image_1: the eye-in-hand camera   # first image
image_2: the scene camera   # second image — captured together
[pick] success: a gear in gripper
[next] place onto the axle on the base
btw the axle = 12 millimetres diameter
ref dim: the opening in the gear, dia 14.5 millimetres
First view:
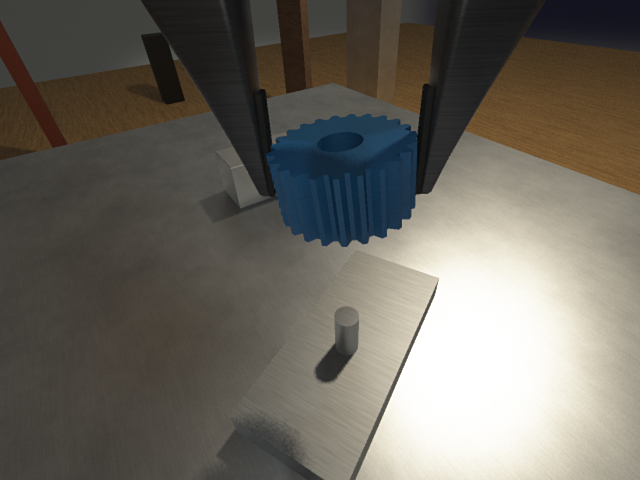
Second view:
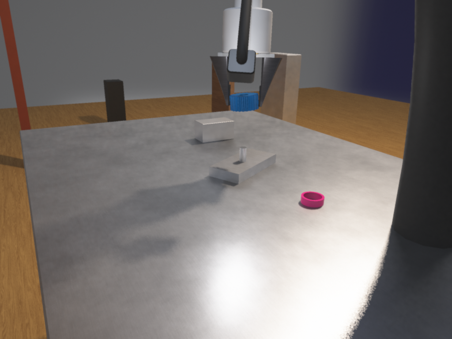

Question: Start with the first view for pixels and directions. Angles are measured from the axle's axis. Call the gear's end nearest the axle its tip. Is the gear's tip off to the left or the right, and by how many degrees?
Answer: The right, 5°
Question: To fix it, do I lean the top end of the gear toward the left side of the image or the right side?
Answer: Right side
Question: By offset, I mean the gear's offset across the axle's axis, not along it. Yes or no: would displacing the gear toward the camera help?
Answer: No
